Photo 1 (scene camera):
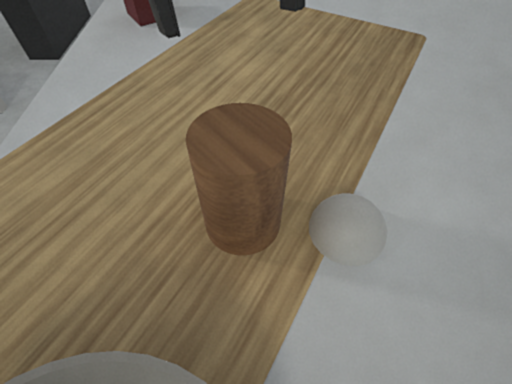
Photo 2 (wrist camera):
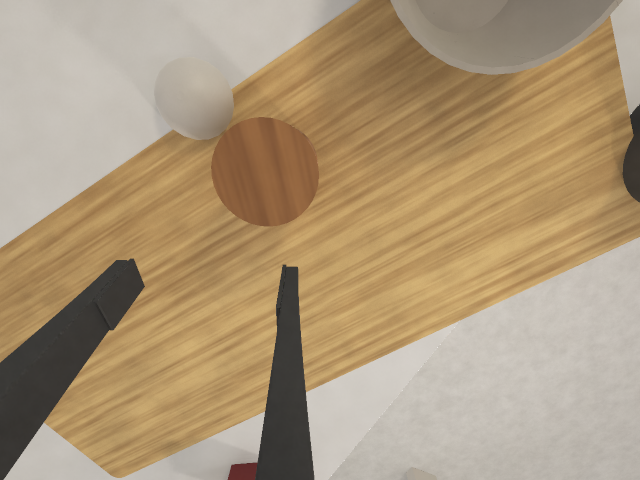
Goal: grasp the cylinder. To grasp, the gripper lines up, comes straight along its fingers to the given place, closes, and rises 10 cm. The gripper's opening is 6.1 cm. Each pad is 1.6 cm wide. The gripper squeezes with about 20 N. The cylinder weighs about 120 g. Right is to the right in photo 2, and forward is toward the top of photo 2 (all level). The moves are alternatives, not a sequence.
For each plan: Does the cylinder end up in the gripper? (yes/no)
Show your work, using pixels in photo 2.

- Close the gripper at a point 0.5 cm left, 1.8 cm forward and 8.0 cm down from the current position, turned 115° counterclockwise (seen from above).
Open fingertips: (219, 153) and (261, 237)
Their height above the table: 4.1 cm
Way in: a finger hits the cylinder at (227, 142).
Answer: no

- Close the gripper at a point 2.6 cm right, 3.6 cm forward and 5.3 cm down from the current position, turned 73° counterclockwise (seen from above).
Open fingertips: (266, 224) and (298, 120)
Their height above the table: 6.8 cm
Way in: clear.
The fingers overlap it by 1.8 cm from their tips.
Width at the pads: 5.4 cm
Once gripped, the pads press on it head-on.
Weight: about 120 g
Center of mass: (275, 167)
The pads can hold that.
Answer: yes

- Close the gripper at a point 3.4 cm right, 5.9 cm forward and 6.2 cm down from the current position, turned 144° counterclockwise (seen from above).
Open fingertips: (251, 95) and (337, 167)
Their height above the table: 5.9 cm
Way in: clear.
The fingers overlap it by 2.4 cm from their tips.
They meet a corner or a slope.
That's too steep for friction to hold.
Answer: no

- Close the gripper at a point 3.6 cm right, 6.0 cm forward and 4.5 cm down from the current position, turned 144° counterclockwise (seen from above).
Open fingertips: (248, 87) and (343, 167)
Their height above the table: 7.6 cm
Way in: clear.
The fingers overlap it by 0.7 cm from their tips.
They meet a corner or a slope.
That's too steep for friction to hold.
Answer: no

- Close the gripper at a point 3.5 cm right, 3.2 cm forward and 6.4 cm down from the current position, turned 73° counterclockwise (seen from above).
Open fingertips: (283, 225) and (315, 130)
Their height above the table: 5.7 cm
Way in: clear.
The fingers overlap it by 2.9 cm from their tips.
Width at the pads: 5.1 cm
Once gripped, the pads press on it about 20° from head-on.
Weight: about 120 g
Center of mass: (275, 167)
The pads can hold that.
Answer: yes

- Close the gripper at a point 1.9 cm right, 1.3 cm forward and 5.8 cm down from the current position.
Open fingertips: (221, 210) and (322, 215)
Their height above the table: 6.3 cm
Way in: clear.
The fingers overlap it by 2.0 cm from their tips.
They meet a corner or a slope.
That's too steep for friction to hold.
Answer: no
